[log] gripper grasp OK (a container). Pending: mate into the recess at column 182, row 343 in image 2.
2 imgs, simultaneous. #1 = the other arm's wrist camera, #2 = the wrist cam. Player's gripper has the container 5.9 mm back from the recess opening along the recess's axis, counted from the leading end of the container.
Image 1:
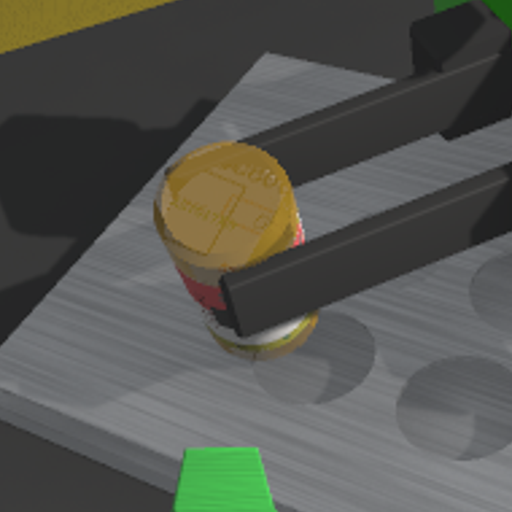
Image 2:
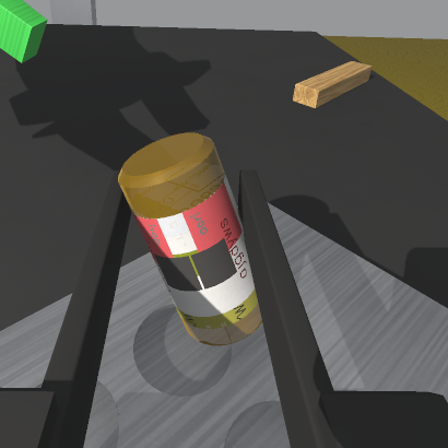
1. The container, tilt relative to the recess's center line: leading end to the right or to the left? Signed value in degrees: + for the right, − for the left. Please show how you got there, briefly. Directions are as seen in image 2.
Leading end at (227, 310)
50 mm back along its center line: (165, 159)
If it were straight, that would be at (235, 156)
The difference has a component of 70.5 px to the left
At about 4.11 px/mm, that's 70.5 / 4.11 = 17.2 mm
Its back end leans asin(17.2 / 50) = 20° that way, so its leading end points to the right
Final answer: +20
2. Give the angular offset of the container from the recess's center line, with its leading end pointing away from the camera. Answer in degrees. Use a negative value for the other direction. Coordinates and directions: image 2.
-4
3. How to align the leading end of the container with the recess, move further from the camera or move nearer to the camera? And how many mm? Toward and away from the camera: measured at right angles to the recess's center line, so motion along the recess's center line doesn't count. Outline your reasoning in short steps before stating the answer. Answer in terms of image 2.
Image 2: leading end at (227, 310), recess at (182, 343)
Image 1: leading end at (263, 309), recess at (313, 355)
Let g be the gap along the axis, d the offset away from image 2's camera, and s the offset to the right in image 2
s ≈ 12.5 mm
In image 2 it looks 8.2 mm out along the axis: 0.59 g + 0.8 d - 0.07 s = 8.2
In image 1 it looks 12.5 mm out along the axis: 0.67 g - 0.1 d + 0.74 s = 12.5
Solving: g = 5.9 mm, d = 7.0 mm
Final answer: nearer, 7.0 mm
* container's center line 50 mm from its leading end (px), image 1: (222, 203)
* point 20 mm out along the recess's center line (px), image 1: (298, 293)
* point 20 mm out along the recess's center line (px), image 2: (181, 290)
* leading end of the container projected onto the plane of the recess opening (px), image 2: (226, 324)
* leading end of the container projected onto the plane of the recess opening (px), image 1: (268, 327)
